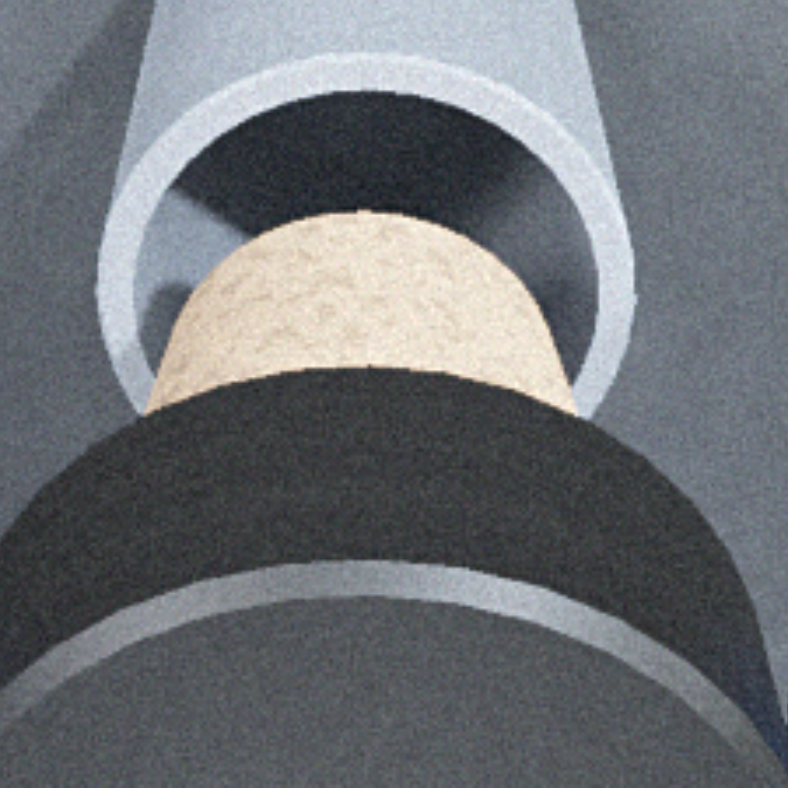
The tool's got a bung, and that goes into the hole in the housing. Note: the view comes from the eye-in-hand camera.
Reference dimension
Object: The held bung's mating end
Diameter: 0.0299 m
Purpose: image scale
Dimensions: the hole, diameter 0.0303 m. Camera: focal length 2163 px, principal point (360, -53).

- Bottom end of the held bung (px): (360, 385)
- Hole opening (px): (366, 301)
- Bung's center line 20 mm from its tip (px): (360, 585)
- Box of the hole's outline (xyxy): [133, 90, 599, 495]
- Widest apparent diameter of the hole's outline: 466 px
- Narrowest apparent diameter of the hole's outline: 404 px
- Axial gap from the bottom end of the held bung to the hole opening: 3 mm
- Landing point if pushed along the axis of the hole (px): (360, 362)
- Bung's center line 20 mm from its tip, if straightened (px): (360, 584)

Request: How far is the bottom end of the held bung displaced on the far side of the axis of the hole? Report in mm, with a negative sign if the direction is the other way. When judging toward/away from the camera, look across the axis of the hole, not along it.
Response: 5

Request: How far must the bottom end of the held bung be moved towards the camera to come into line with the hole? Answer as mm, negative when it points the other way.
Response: 5
